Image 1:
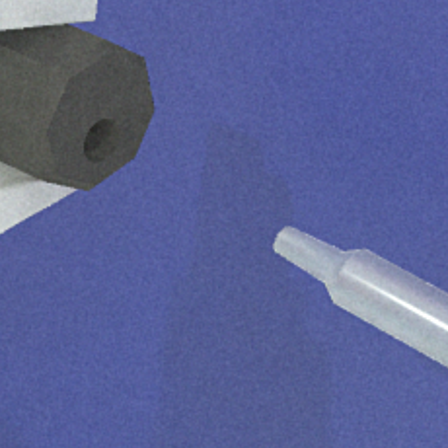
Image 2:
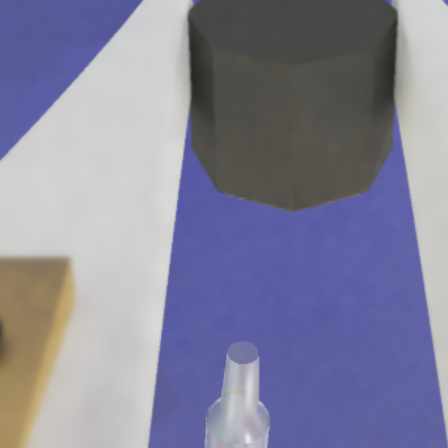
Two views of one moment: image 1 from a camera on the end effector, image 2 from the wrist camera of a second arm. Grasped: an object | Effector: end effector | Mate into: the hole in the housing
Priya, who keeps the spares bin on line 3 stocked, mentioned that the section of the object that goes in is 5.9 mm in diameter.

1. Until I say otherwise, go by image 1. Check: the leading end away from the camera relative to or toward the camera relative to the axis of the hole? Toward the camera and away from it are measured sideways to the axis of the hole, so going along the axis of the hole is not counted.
Away
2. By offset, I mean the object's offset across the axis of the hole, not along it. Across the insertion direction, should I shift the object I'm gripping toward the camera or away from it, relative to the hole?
I should shift it toward the camera.
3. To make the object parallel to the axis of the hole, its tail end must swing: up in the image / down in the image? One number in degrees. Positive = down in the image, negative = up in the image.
-4.3
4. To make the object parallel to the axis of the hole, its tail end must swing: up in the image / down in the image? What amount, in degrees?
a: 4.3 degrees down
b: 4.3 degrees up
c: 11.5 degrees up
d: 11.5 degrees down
b
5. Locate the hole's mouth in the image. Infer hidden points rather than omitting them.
(102, 140)
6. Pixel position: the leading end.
(283, 239)
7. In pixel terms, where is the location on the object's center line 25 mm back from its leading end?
(413, 311)
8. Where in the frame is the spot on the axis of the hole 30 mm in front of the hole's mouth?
(251, 206)
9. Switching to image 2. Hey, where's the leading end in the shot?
(243, 352)
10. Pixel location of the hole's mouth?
(265, 157)
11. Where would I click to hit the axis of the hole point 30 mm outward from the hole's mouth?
(267, 328)
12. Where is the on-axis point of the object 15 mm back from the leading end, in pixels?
(237, 426)
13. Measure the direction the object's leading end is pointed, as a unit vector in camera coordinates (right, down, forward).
[0.07, -0.92, -0.40]
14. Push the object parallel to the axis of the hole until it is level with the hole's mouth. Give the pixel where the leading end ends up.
(239, 152)
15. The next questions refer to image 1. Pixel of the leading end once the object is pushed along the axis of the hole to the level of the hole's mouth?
(105, 159)
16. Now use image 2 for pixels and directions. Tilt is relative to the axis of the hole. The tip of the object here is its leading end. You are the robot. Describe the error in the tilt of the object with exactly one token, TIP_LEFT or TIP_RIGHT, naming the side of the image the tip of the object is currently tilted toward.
TIP_RIGHT
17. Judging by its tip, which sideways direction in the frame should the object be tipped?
Left
